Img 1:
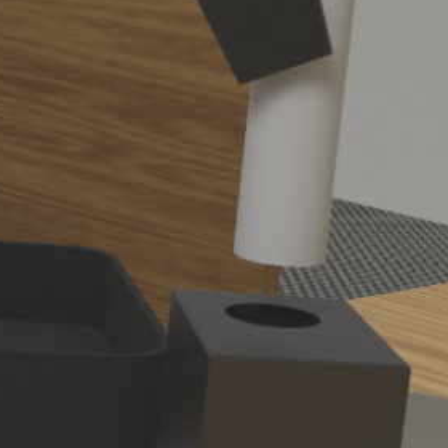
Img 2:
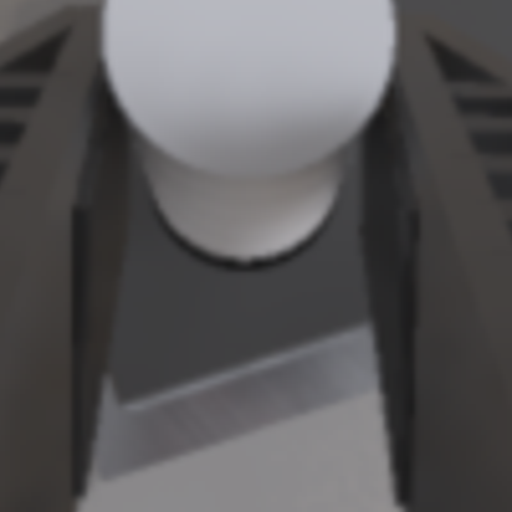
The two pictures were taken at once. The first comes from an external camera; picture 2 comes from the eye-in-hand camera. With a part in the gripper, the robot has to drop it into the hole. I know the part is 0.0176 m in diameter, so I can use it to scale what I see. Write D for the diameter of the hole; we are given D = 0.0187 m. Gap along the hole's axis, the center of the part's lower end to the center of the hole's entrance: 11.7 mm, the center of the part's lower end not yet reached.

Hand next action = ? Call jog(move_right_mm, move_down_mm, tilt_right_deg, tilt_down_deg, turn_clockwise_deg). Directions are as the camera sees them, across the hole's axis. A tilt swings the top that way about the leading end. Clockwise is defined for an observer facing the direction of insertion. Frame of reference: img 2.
jog(0.0, 0.0, 0, 0, 0)

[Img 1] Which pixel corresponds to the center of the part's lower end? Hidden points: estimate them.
(279, 256)

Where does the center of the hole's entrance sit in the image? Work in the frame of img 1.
(272, 315)

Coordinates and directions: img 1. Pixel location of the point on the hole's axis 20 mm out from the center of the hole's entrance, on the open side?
(284, 213)

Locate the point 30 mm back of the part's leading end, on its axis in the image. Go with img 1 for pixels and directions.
(296, 99)

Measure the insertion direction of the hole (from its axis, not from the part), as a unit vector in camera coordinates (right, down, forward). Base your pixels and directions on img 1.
[-0.12, 0.97, 0.23]

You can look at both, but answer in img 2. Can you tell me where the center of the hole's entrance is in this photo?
(243, 172)

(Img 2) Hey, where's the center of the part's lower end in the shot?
(244, 159)

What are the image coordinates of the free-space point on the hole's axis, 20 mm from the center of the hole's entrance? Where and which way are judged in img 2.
(244, 147)

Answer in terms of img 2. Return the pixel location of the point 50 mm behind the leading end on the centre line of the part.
(247, 79)

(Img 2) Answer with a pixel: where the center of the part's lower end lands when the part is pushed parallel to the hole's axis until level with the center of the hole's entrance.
(244, 172)

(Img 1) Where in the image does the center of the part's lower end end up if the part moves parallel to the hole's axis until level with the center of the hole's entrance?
(272, 315)
